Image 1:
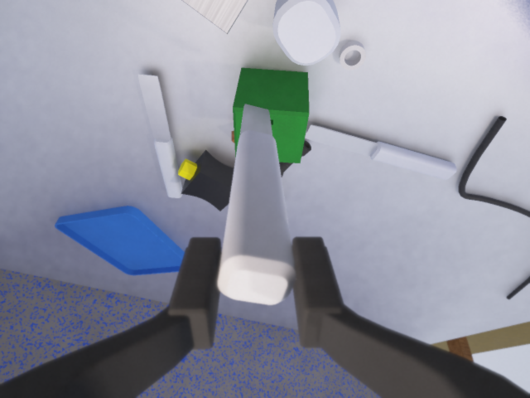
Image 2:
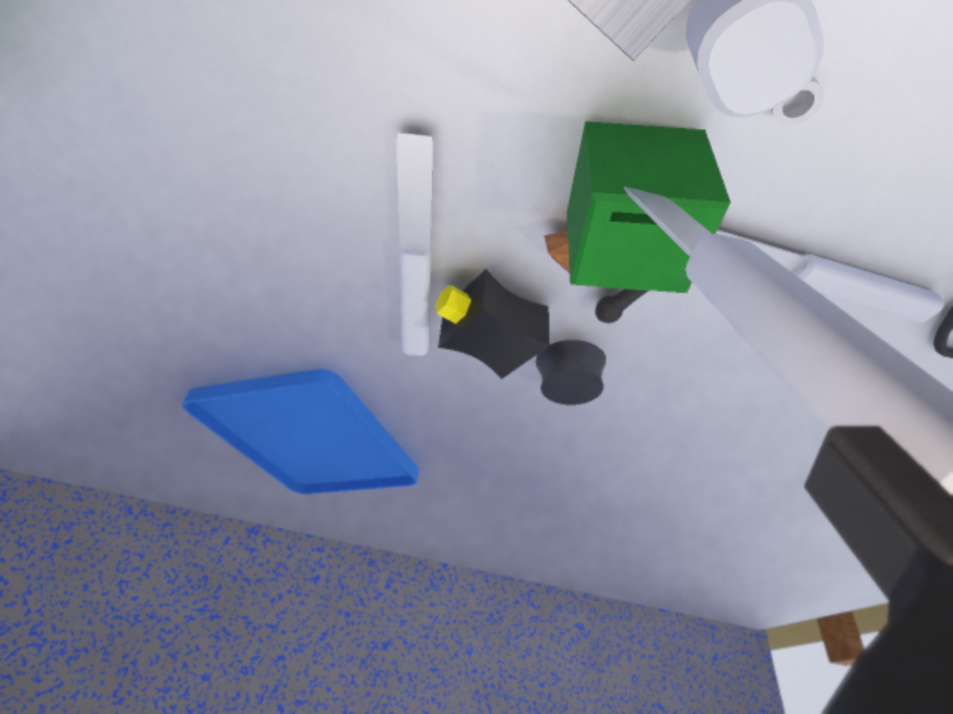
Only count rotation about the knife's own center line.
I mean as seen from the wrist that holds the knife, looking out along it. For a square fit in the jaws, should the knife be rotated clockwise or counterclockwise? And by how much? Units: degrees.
13° counterclockwise
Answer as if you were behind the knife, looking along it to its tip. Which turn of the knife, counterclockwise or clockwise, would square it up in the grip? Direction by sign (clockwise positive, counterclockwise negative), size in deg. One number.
-13
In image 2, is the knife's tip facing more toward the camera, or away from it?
away
